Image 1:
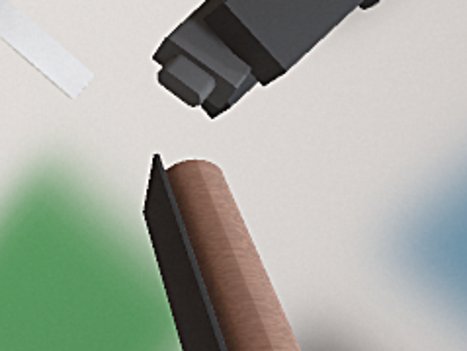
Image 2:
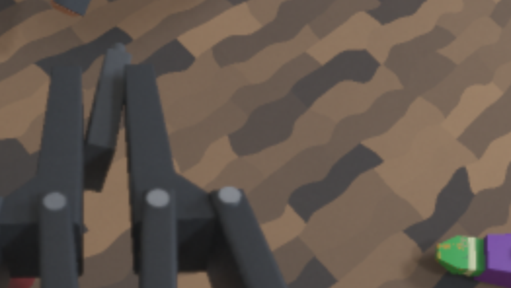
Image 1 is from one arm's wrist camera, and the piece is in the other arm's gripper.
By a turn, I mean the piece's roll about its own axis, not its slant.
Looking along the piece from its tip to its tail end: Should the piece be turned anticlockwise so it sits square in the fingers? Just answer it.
no

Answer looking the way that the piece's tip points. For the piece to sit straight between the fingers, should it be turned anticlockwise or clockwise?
anticlockwise

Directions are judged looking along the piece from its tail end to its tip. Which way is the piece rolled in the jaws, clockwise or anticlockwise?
clockwise
